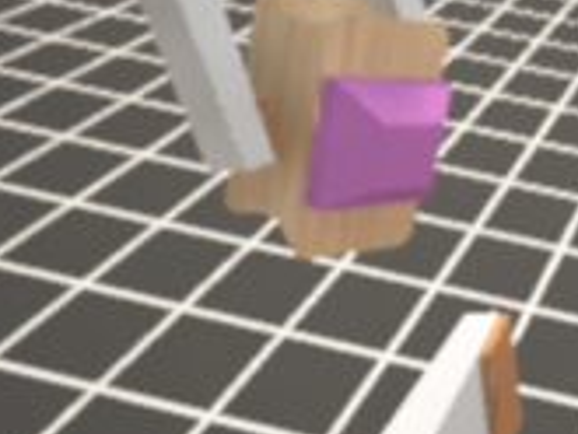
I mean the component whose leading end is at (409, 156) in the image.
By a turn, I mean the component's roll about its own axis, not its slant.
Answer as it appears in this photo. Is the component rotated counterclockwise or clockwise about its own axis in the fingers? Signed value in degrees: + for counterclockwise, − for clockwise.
-17.2
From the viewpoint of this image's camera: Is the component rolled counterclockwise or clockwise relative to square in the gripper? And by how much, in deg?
17.2° clockwise
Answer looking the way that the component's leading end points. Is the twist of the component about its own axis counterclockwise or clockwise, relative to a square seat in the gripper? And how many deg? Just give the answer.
17.2° counterclockwise
